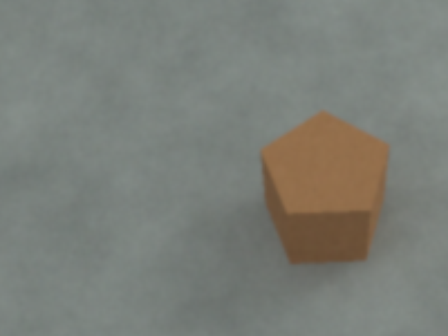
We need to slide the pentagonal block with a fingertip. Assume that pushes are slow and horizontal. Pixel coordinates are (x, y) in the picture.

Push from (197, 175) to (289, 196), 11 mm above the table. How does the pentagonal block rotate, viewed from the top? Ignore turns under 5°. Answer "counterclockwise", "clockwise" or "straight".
straight
